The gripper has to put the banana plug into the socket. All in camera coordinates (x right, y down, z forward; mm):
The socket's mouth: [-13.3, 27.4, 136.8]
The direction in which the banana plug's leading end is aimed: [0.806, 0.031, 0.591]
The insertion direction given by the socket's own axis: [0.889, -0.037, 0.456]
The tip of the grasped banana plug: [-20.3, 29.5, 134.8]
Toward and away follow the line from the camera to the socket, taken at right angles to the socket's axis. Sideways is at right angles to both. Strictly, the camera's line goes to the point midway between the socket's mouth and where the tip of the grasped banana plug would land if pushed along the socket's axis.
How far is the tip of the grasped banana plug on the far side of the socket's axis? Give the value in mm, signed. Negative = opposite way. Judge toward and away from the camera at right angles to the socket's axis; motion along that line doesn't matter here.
2

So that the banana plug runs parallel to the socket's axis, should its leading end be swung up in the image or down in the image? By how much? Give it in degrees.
2° up

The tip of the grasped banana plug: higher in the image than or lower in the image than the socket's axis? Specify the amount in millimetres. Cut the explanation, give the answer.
1 mm lower

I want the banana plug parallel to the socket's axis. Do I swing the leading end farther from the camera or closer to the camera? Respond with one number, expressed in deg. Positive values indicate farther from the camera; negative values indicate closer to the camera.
-10
